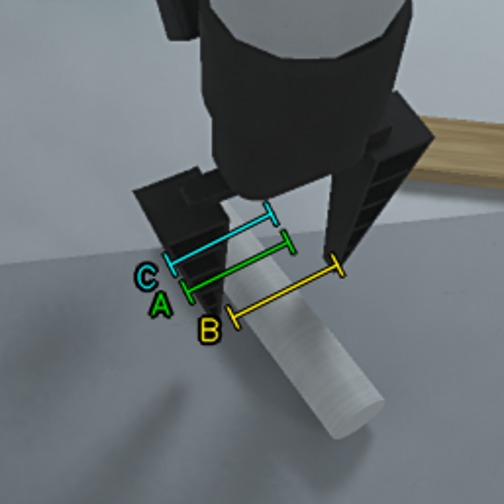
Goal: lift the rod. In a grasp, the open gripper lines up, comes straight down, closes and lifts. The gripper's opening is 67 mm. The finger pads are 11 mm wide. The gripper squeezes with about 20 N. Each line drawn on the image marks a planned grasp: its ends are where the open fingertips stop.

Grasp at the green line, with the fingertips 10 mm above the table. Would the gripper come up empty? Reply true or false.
false
